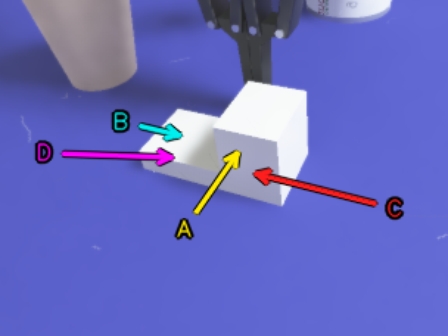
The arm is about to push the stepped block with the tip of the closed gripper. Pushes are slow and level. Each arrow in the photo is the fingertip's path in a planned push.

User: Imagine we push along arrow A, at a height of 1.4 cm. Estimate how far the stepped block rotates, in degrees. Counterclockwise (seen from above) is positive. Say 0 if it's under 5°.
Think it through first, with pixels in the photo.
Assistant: The push goes from (196, 212) to (237, 153).
In the photo, it goes mostly up.
The center of mass is at (242, 143).
The push's line passes through the center of mass.
Pushing up, through the center of mass, slides it with almost no turn.
Answer: 0
